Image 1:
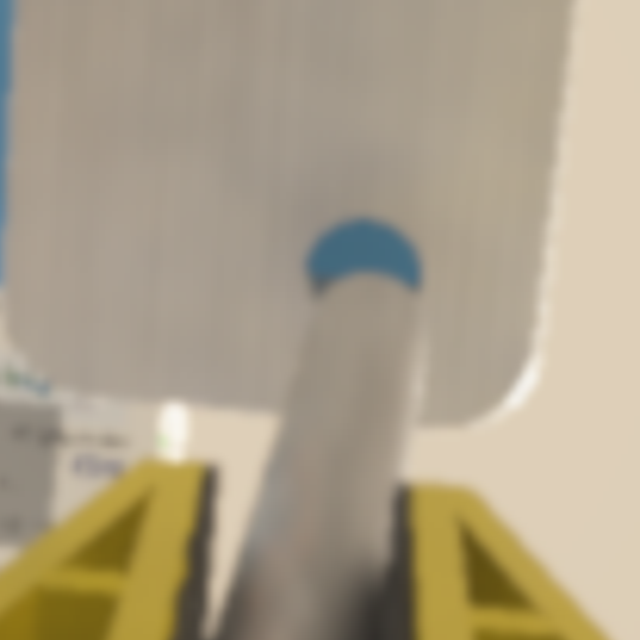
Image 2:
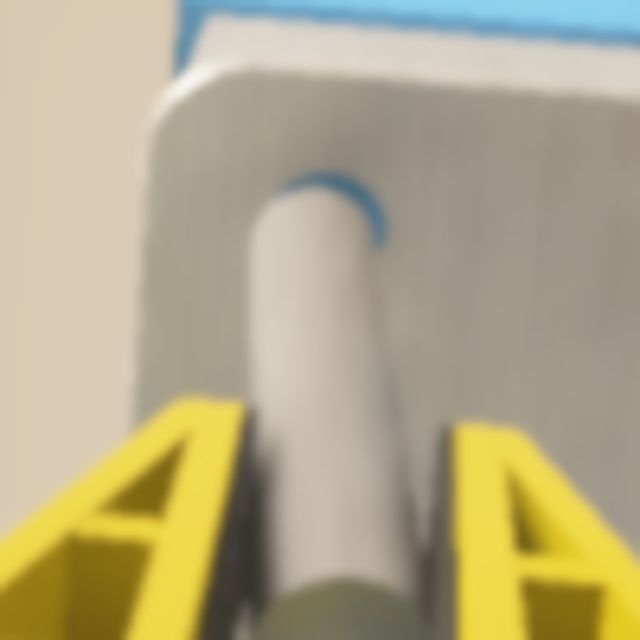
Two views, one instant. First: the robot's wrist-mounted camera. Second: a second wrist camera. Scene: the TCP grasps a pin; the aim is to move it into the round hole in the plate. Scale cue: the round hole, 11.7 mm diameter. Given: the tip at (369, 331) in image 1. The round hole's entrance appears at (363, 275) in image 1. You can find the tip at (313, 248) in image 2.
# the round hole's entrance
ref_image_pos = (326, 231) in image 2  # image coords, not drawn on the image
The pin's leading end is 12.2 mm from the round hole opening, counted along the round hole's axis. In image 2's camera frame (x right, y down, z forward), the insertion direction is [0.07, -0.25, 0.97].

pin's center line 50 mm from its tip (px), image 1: (321, 537)
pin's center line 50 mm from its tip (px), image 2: (327, 442)
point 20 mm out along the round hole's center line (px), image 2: (320, 291)
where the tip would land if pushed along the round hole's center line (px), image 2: (316, 214)
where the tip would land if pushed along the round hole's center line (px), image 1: (372, 292)
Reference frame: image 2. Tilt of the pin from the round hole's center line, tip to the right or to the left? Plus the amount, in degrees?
left, 3°
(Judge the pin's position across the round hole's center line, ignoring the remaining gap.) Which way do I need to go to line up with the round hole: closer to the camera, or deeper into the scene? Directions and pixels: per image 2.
Deeper into the scene.
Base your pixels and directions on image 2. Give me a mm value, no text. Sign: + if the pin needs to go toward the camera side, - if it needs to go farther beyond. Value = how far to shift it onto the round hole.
-1.6
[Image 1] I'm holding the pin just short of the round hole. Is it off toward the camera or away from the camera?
It's off away from the camera.
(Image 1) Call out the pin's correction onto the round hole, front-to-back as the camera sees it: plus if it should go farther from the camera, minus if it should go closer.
-1.6 mm
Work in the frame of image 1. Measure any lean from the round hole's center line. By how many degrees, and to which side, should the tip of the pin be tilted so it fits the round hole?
3° to the left
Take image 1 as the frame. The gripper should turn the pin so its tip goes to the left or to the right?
So the tip goes to the left.
